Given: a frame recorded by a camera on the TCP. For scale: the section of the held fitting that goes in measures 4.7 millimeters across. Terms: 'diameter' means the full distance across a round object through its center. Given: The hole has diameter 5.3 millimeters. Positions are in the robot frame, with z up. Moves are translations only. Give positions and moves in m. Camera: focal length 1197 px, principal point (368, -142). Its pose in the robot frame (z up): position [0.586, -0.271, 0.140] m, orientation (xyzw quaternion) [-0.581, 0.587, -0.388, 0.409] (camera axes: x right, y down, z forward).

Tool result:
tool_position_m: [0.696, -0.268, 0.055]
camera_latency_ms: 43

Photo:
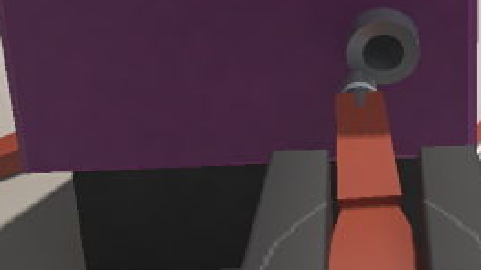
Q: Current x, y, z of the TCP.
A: [0.696, -0.268, 0.055]
